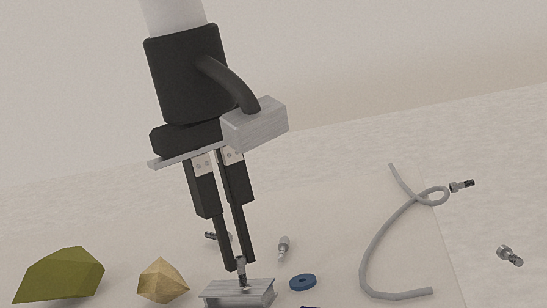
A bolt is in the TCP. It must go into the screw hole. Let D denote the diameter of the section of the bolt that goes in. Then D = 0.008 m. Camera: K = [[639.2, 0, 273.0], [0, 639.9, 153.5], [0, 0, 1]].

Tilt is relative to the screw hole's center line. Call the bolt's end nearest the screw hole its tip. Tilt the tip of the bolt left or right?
Right

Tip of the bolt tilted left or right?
Left

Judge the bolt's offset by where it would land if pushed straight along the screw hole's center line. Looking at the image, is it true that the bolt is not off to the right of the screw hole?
Yes

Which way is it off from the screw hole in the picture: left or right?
Left
